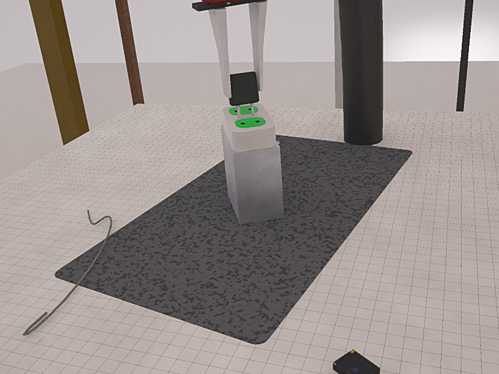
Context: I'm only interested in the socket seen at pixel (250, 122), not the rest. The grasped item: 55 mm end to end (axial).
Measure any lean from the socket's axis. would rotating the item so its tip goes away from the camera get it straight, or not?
yes

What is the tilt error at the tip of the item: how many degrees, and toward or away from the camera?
18° toward the camera

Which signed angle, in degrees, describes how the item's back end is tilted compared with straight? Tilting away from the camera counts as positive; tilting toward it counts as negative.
+18°

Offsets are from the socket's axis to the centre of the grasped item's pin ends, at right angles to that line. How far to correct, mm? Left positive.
-4.3 mm

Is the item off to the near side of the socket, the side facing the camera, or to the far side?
far

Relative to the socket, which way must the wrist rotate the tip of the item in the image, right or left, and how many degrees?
Left, 4 degrees
